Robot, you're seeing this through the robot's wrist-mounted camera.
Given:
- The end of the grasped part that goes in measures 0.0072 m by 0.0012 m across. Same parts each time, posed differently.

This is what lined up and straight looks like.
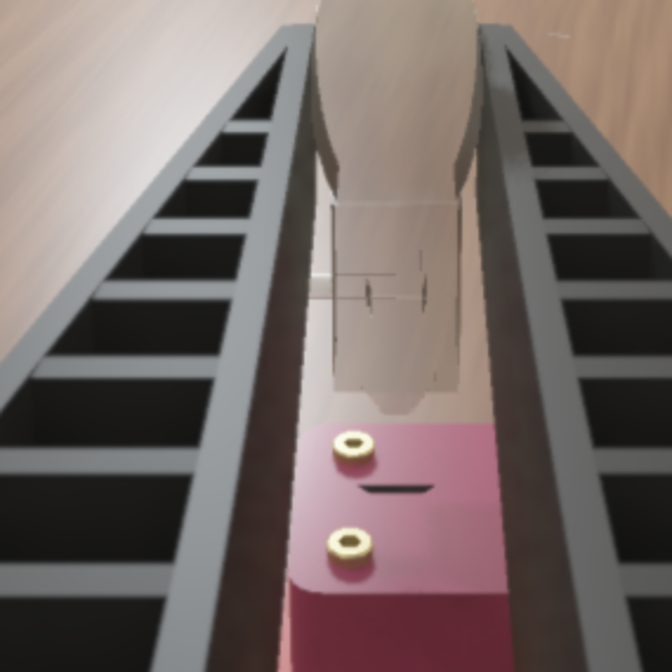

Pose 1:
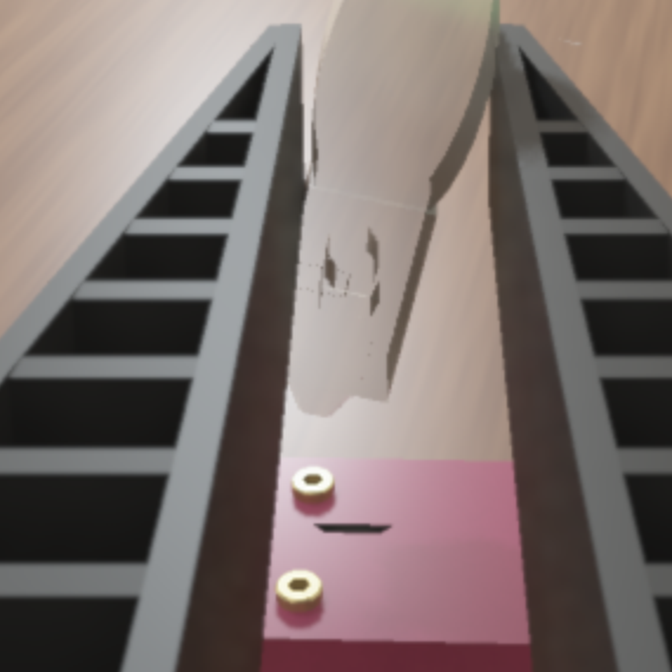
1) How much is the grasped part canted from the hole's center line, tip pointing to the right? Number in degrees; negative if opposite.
-14
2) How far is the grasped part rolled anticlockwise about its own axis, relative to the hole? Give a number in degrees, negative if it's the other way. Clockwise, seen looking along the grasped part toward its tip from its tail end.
2
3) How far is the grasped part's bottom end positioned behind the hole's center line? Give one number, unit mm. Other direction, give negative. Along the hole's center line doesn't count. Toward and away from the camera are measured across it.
2

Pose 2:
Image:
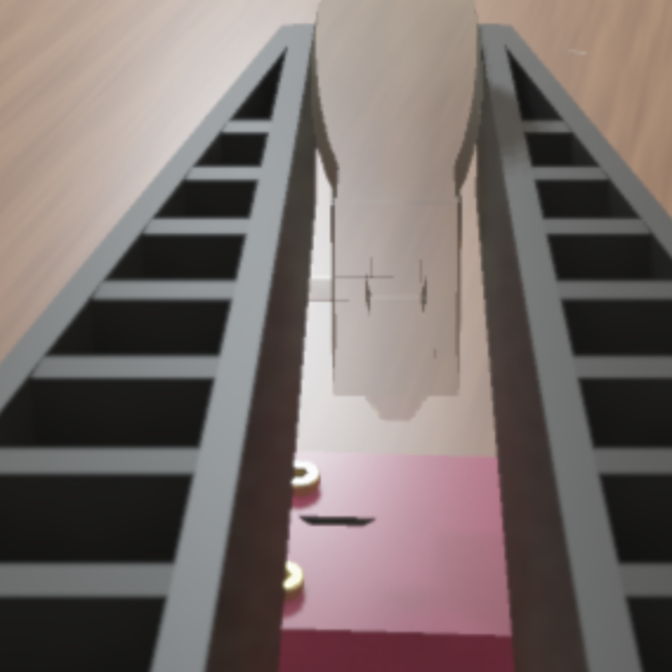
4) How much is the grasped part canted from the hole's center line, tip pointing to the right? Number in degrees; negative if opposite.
0
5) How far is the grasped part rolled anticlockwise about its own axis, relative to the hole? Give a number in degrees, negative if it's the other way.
3
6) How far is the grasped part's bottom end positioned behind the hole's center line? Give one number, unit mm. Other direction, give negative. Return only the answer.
1

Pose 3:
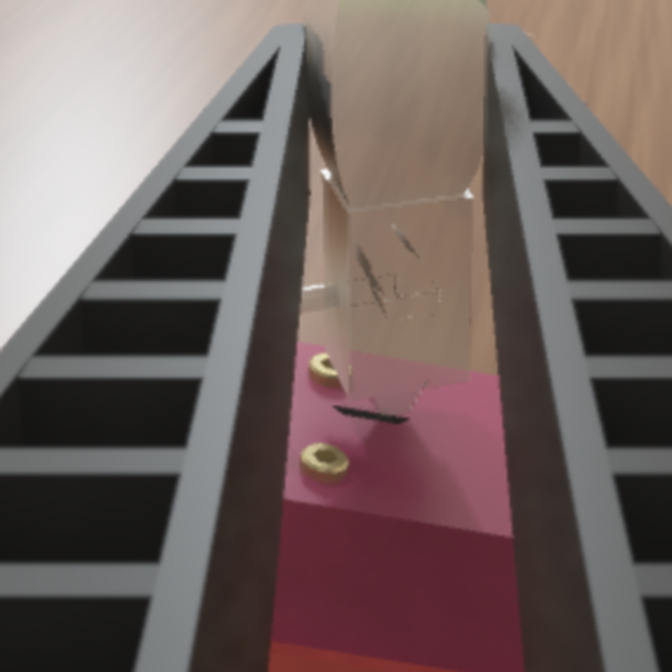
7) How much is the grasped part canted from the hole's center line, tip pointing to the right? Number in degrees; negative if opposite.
11
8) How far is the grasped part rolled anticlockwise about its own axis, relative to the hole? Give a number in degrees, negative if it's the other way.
17
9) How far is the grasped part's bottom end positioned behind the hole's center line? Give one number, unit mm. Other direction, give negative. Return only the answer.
1

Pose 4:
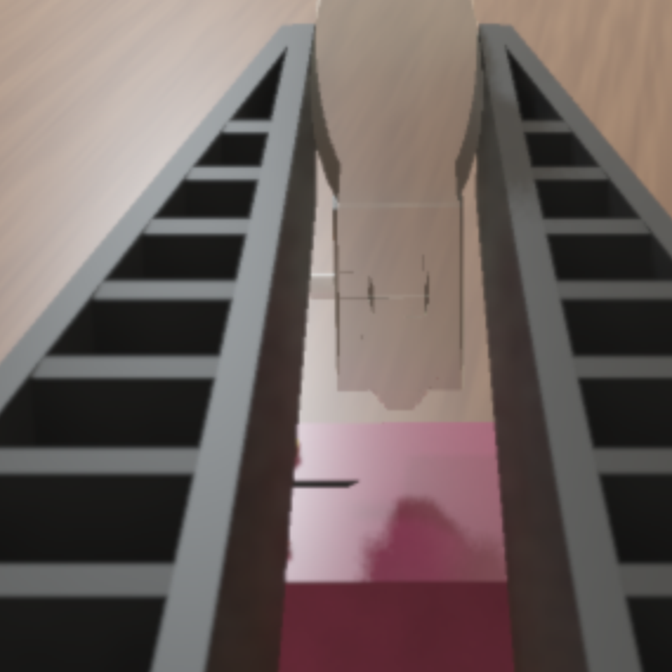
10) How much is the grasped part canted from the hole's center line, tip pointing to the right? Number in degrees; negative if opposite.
1
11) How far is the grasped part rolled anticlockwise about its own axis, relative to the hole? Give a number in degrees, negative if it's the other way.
0
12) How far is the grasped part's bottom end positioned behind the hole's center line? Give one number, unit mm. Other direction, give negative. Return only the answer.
6

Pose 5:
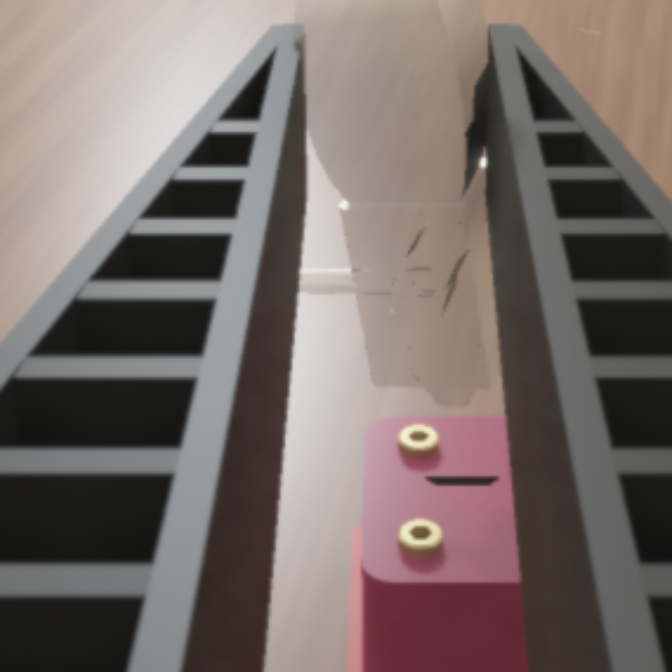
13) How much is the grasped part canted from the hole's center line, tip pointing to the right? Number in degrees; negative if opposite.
9
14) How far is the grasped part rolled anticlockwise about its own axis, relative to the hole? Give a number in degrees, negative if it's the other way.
-17
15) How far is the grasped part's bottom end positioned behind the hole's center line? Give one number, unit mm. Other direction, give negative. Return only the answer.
-2

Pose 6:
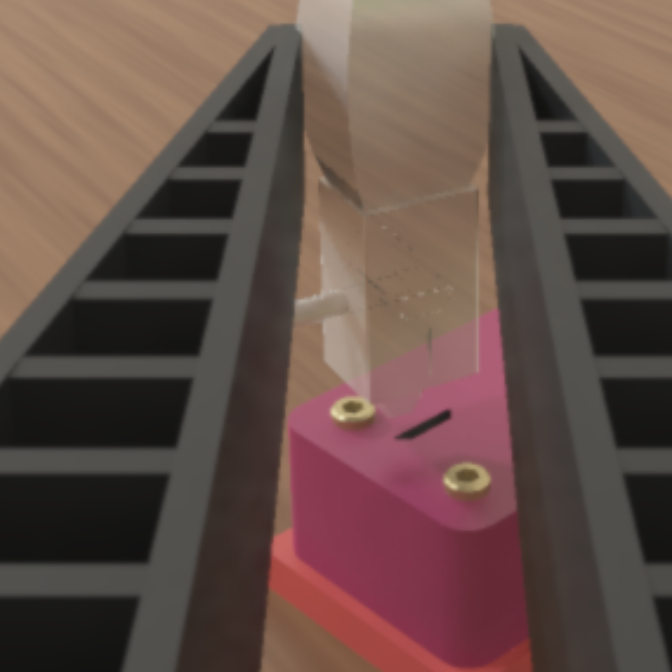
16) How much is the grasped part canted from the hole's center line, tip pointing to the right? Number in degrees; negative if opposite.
0
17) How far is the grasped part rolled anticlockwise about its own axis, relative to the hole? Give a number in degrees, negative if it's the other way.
-15
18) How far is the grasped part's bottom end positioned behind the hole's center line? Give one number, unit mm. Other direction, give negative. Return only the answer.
-2

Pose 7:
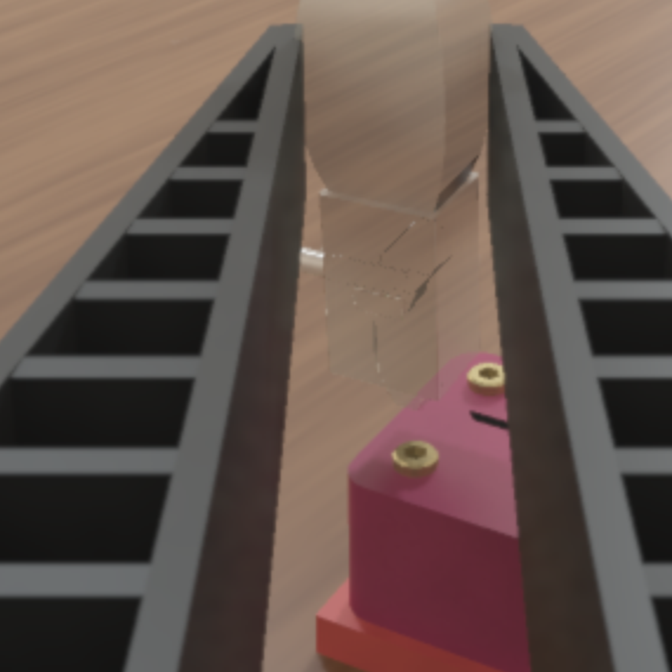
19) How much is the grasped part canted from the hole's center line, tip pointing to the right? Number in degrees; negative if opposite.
2
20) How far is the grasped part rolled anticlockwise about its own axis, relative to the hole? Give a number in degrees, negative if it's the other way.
2
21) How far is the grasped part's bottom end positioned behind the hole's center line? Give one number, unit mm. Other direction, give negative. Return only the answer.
-2
